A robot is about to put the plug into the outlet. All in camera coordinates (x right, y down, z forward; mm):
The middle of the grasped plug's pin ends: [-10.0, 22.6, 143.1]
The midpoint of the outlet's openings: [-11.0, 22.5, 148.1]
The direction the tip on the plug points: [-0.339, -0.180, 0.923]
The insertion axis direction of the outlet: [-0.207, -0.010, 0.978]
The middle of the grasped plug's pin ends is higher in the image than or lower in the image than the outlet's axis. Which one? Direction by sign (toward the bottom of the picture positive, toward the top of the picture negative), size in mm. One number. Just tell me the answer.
0.0
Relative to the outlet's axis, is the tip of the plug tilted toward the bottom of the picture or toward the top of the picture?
up
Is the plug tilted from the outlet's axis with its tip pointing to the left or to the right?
left
